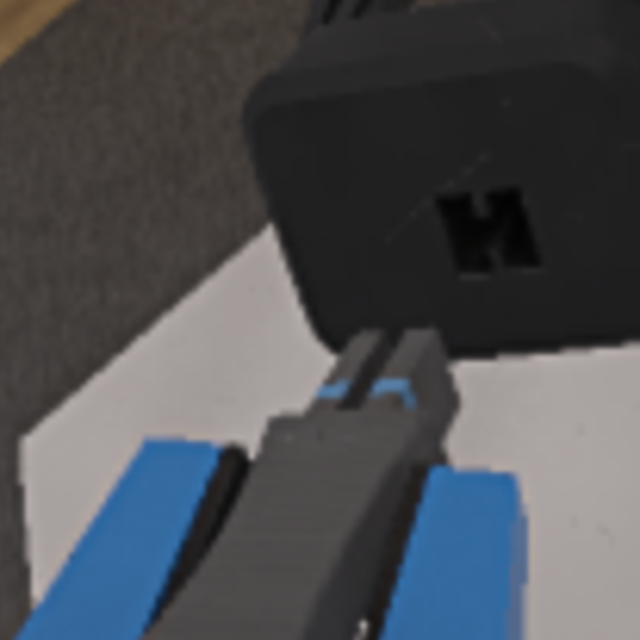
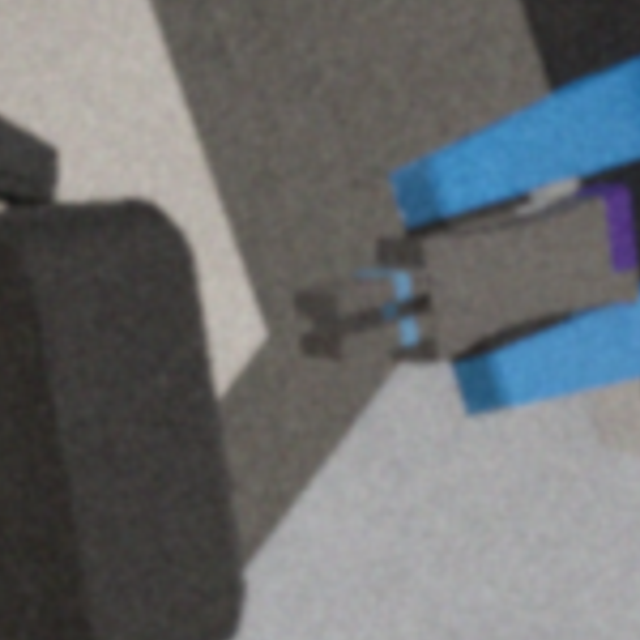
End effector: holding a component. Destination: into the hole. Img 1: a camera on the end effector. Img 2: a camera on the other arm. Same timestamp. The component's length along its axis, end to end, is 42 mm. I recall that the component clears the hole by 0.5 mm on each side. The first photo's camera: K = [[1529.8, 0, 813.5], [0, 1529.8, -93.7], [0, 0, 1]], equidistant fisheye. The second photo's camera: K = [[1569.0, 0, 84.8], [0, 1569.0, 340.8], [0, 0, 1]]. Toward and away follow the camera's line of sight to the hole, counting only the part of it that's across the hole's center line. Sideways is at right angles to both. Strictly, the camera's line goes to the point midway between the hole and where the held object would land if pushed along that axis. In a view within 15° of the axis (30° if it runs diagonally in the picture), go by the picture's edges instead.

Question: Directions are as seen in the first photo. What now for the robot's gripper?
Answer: It's lined up and straight, so push it straight in.

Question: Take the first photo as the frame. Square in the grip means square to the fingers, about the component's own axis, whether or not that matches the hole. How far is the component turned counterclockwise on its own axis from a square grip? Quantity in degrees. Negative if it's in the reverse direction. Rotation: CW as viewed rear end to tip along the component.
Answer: 11.8
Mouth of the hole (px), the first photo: [488, 233]
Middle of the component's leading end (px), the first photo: [409, 367]
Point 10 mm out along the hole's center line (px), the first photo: [456, 286]
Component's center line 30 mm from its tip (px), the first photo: [269, 615]
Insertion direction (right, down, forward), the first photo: [0.08, -0.27, 0.96]
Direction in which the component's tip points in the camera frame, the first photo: [0.08, -0.27, 0.96]
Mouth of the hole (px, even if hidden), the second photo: [122, 378]
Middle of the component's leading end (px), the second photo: [317, 325]
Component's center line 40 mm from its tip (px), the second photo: [595, 248]
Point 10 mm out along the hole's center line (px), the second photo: [210, 354]
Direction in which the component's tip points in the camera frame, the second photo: [-0.85, 0.22, -0.48]
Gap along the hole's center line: 0.0230 m
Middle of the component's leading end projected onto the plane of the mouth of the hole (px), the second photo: [122, 378]
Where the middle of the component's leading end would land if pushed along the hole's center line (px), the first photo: [488, 233]
